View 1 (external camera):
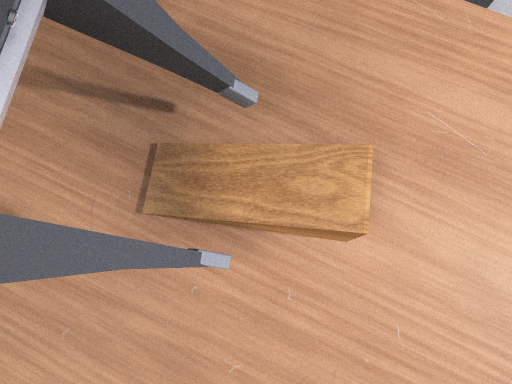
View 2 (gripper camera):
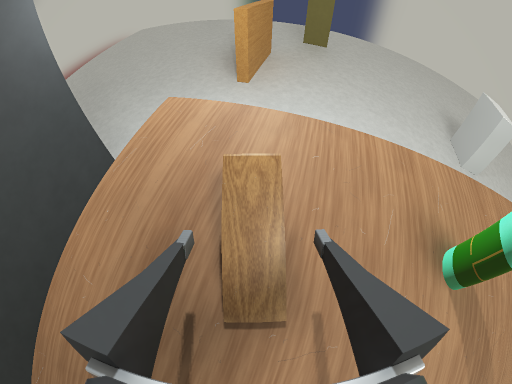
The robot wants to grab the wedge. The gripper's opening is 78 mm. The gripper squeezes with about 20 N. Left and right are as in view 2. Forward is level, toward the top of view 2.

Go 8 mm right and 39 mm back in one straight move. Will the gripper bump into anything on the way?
No.
